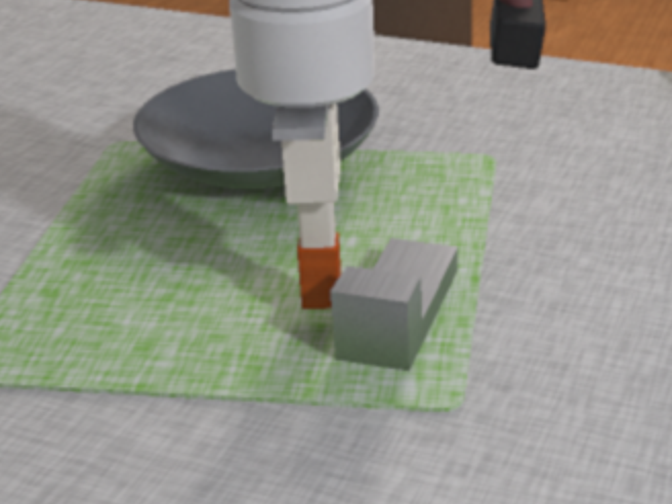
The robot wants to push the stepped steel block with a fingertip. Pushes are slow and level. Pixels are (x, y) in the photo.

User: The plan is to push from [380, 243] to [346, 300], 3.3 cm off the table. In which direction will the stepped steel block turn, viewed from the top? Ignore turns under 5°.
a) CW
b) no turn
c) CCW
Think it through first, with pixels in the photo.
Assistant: In the photo, it goes mostly down.
The center of mass is at [393, 302]. Projected to the push's height, it's at [392, 272].
The push's line passes left of the center of mass.
Pushing down, left of the center of mass, turns it counterclockwise.
Answer: c
